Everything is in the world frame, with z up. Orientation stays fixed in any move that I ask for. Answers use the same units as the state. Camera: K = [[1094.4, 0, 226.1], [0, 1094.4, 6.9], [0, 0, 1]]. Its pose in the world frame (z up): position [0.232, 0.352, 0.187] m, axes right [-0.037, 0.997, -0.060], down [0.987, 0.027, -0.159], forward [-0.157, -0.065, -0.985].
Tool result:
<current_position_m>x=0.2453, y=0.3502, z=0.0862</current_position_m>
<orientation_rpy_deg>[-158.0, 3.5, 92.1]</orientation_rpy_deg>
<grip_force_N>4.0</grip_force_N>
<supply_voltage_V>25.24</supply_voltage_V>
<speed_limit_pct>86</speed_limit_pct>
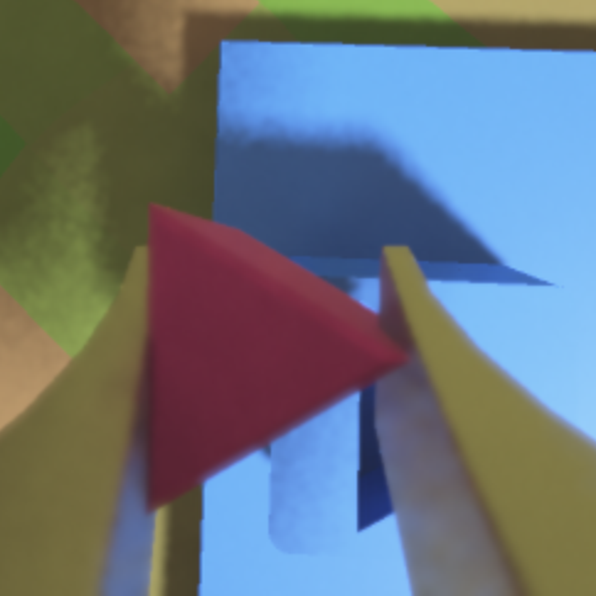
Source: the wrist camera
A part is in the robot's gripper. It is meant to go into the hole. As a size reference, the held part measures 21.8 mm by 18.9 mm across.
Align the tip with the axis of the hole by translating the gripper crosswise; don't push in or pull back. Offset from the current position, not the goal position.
x=0.0108, y=0.0160, z=0.0000
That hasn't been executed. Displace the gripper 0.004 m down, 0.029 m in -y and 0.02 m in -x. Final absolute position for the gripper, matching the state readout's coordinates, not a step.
x=0.2253, y=0.3212, z=0.0822
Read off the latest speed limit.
86%
